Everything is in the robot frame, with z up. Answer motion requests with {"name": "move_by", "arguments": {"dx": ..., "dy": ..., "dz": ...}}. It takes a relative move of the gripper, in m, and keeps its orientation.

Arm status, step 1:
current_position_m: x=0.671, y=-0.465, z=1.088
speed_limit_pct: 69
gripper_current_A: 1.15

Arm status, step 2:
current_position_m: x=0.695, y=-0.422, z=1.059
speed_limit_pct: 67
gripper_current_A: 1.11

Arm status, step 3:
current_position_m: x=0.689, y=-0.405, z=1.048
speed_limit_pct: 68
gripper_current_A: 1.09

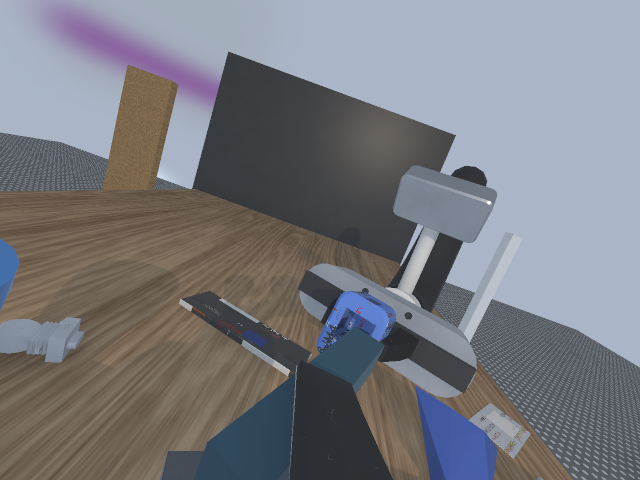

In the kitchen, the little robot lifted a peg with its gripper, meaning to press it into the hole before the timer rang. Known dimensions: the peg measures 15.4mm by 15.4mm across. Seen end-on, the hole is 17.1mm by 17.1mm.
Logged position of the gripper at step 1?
x=0.671, y=-0.465, z=1.088

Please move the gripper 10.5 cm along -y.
{"name": "move_by", "arguments": {"dx": 0.000, "dy": -0.105, "dz": 0.000}}
